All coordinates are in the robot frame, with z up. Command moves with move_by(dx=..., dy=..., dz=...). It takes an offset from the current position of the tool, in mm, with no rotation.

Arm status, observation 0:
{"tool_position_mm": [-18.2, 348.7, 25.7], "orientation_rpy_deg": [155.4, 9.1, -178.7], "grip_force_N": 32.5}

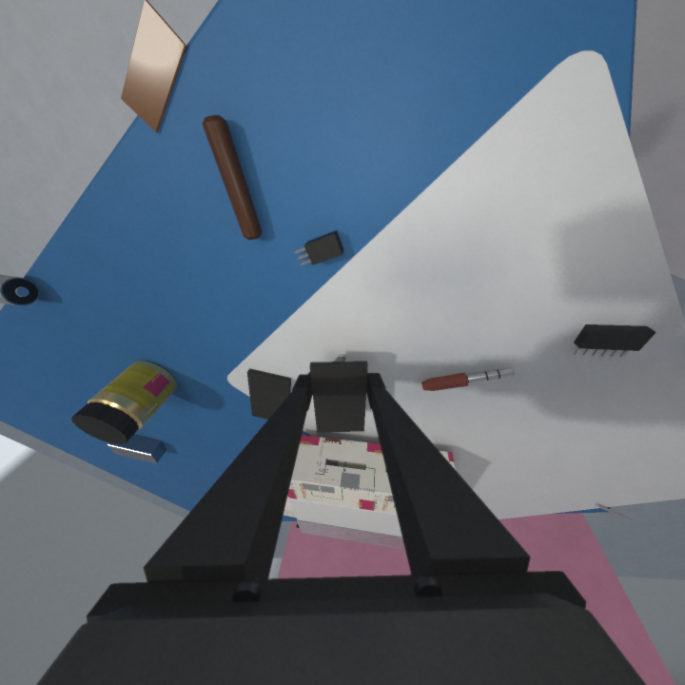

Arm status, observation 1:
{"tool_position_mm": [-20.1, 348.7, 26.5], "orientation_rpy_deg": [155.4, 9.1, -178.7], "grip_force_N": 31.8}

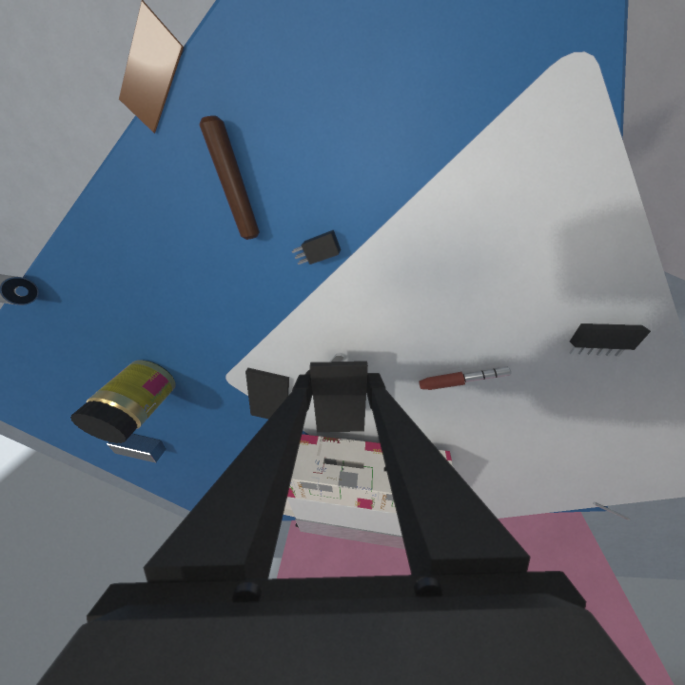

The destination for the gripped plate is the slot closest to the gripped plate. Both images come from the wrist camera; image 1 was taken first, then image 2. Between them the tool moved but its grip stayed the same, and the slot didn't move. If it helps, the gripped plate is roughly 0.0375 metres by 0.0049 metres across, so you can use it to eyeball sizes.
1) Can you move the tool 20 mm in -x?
move_by(dx=-20.0, dy=0.0, dz=0.0)
